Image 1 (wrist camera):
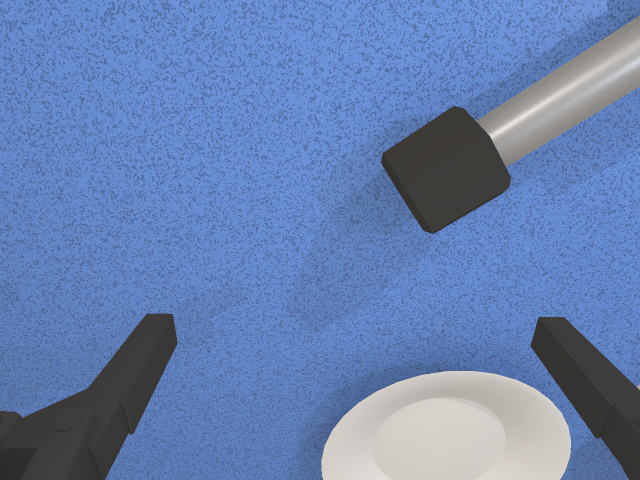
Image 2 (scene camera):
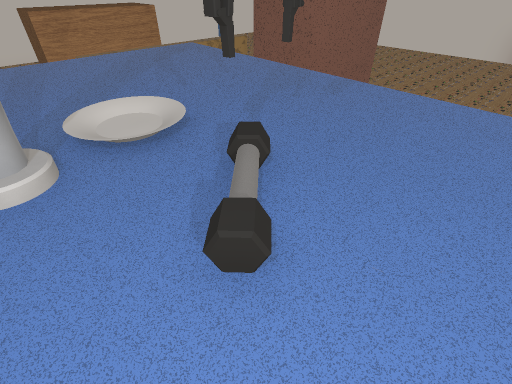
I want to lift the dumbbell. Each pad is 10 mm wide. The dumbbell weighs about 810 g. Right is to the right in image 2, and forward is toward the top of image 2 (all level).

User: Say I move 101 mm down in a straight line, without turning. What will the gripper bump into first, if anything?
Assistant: The dumbbell
